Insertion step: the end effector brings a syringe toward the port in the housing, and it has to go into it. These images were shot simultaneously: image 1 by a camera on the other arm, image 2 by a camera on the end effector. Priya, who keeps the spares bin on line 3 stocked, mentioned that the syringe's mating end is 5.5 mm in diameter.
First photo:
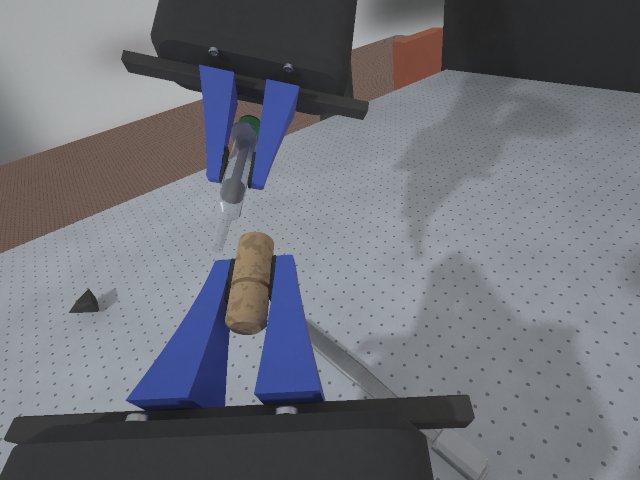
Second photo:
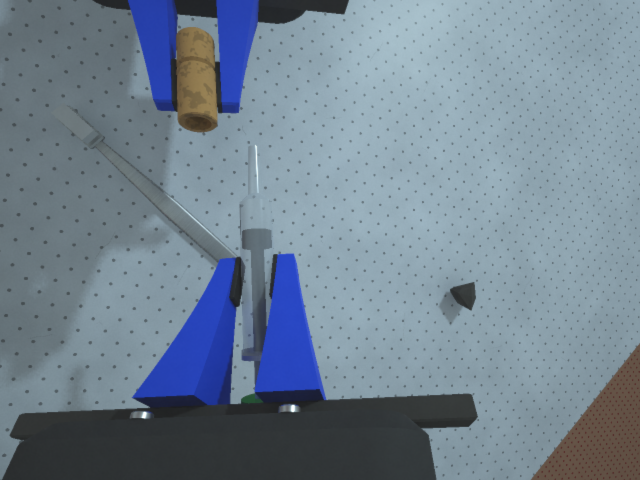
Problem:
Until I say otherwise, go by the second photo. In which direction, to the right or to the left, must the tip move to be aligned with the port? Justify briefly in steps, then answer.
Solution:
Tip at x=253, y=147, port at x=198, y=123
Gap along the axis ≈ 4.7 mm
Pushed straight in, it lands at x=253, y=136
Its miss has a component of 54.4 px to the right
Scale that way ≈ 2.89 px/mm
Offset = 54.4 / 2.89 = 18.8 mm
So: Left
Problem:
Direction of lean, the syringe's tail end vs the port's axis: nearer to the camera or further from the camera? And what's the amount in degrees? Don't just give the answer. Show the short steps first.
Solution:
If it were straight, the syringe would be seen about 64° from end-on
It's seen about 66° from end-on
Its tail end leans 66 - 64 = 2° further from the camera, so its tip points nearer to the camera
So: Further, 2 degrees
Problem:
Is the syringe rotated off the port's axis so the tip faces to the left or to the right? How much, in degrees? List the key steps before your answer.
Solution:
Tip at x=253, y=147
50 mm back along its center line: x=258, y=282
If it were straight, that would be at x=262, y=281
The difference has a component of 3.7 px to the left
At about 2.91 px/mm, that's 3.7 / 2.91 = 1.3 mm
Its tail end leans asin(1.3 / 50) = 1° that way, so its tip points to the right
So: Right, 1 degree
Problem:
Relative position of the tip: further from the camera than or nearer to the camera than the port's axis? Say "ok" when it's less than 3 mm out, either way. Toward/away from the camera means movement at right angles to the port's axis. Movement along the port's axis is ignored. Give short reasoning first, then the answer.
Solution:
The second photo: tip at x=253, y=147, port at x=198, y=123
The first photo: tip at x=217, y=249, port at x=256, y=242
Let g be the gap along the axis, d the offset away from the second photo's camera, and s the offset to the right in the second photo
s ≈ 18.8 mm
In the second photo it looks 7.2 mm out along the axis: 0.87 g + 0.49 d - 0.04 s = 7.2
In the first photo it looks -4.8 mm out along the axis: 0.79 g - 0.58 d - 0.21 s = -4.8
Solving: g = 4.7 mm, d = 7.9 mm
So: Further
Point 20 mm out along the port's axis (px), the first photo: x=261, y=203
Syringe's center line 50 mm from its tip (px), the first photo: x=238, y=170
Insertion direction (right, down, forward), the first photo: [0.02, 0.78, -0.63]
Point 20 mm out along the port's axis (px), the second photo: x=199, y=178
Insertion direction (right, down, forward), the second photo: [-0.10, -0.98, 0.19]
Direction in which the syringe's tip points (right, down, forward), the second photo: [-0.06, -0.98, 0.16]
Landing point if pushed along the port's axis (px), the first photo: x=214, y=259
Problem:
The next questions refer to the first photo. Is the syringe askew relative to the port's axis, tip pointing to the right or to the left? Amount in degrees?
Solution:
Left, 2 degrees
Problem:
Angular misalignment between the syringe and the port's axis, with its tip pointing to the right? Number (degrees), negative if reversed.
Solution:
-2
